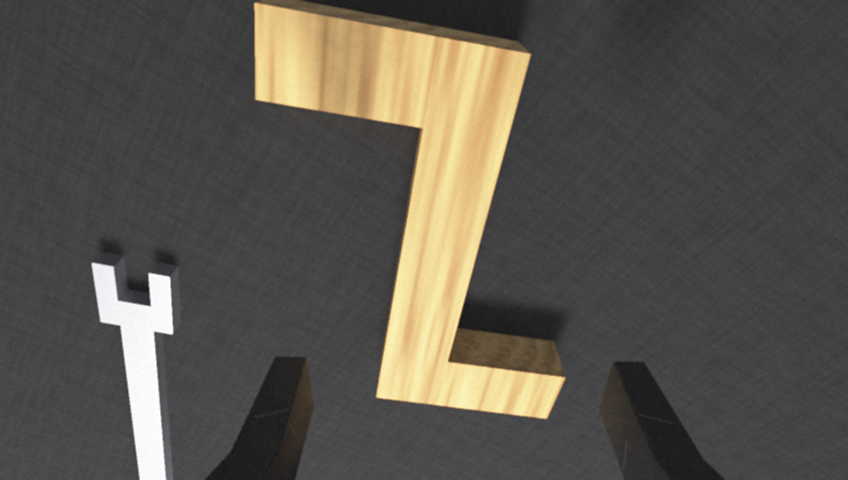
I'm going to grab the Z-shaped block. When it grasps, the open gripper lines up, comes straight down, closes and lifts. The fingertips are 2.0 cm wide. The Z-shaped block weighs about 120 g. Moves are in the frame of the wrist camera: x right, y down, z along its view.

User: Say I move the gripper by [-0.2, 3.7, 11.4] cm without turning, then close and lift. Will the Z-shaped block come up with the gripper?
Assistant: No.

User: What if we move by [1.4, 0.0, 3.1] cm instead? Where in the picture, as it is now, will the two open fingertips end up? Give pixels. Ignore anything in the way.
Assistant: [371, 356] and [611, 359]

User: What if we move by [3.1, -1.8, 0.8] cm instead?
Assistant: [421, 315] and [699, 319]

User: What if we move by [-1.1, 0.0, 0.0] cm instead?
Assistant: [271, 382] and [565, 387]

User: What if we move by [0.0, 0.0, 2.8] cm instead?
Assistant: [330, 358] and [574, 361]
